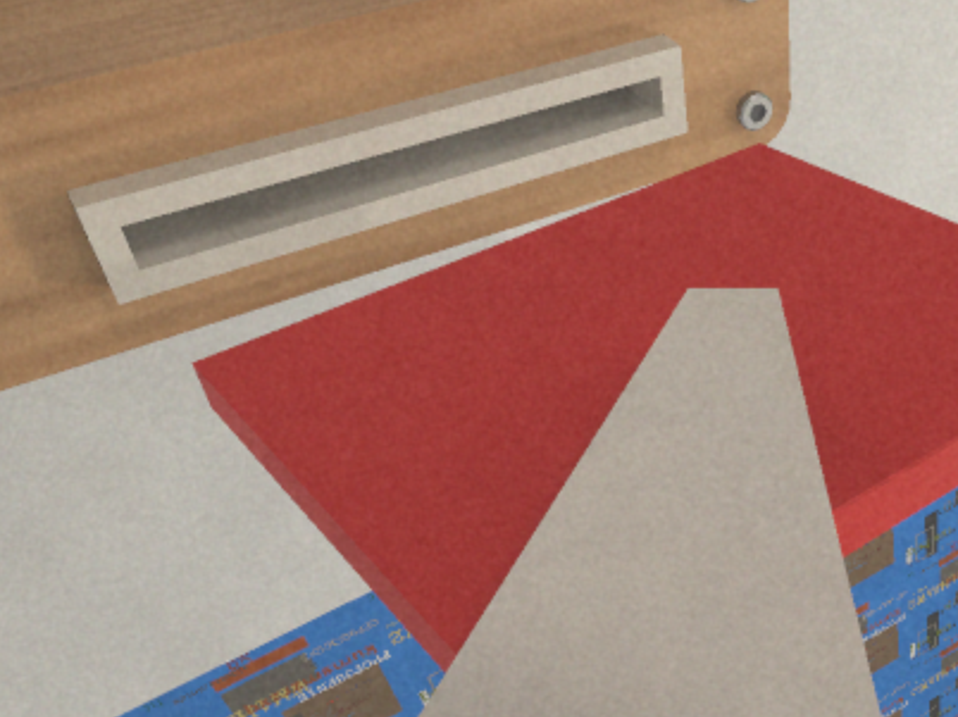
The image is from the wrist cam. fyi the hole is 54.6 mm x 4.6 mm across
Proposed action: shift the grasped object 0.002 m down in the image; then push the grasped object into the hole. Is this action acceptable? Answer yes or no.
No. Swing the grasped object's rear end 6.4° left and 6.4° down in the image, pivoting on its leading end. Then make that move, and push it straight in.
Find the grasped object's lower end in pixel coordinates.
(515, 259)
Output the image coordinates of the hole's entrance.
(420, 165)
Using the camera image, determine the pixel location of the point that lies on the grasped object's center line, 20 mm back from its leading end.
(644, 341)
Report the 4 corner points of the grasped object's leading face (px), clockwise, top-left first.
(190, 361), (758, 142), (762, 181), (210, 406)
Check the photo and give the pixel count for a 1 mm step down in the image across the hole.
9.4
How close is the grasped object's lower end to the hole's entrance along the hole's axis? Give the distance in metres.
0.025 m
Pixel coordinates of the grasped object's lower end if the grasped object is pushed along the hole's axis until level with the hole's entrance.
(411, 147)
